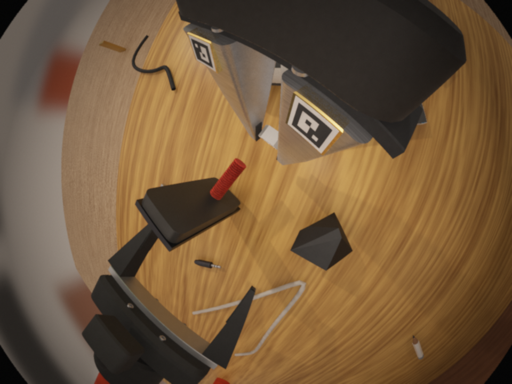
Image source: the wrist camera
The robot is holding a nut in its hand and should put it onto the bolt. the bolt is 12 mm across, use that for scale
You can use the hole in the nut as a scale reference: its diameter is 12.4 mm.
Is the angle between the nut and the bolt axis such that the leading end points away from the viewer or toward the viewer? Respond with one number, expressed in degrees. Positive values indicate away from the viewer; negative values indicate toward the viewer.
-7.6
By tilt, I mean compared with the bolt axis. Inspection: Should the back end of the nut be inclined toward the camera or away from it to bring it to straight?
The back end should be inclined 7.6° toward the camera.
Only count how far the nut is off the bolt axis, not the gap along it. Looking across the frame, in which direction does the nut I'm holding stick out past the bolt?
To the right.
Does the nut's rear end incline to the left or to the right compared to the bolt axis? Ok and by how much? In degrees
3.2° left
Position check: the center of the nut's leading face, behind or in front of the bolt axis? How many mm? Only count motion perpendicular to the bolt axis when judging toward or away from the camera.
Hard to tell from this view: somewhere between 16 mm in front and 4 mm in front. I'd look again from closer, or from another side.
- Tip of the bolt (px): [240, 162]
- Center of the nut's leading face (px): [269, 143]
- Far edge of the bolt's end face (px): [242, 161]
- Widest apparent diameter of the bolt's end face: 14 px
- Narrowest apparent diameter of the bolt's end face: 4 px
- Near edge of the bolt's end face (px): [239, 164]
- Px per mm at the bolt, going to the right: 1.3
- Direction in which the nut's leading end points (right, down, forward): [-0.59, 0.78, 0.23]
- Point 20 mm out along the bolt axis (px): [256, 143]
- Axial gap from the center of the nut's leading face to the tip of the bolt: 27 mm
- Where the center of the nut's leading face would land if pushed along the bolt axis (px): [247, 170]
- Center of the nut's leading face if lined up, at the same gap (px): [261, 136]
